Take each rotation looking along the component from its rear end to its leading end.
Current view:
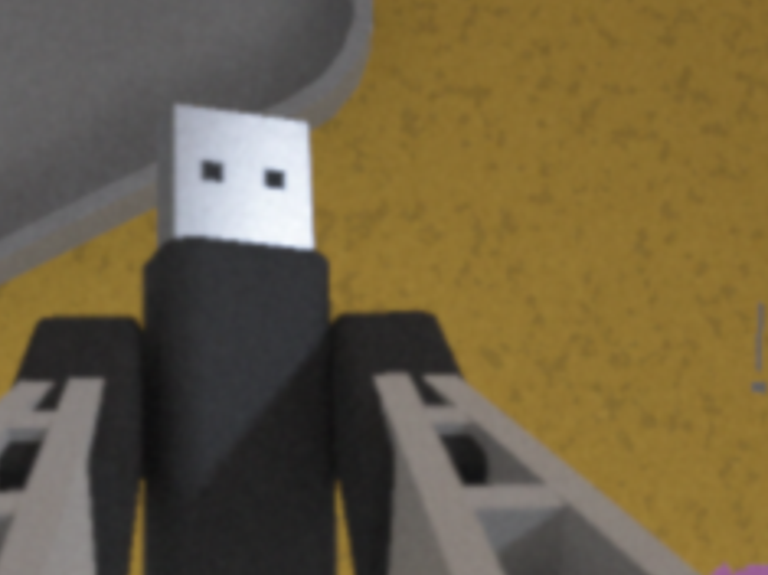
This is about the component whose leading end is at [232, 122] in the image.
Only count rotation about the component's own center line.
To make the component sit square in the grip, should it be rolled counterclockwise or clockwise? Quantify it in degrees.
Counterclockwise, 20°
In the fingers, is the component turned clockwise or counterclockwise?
Clockwise
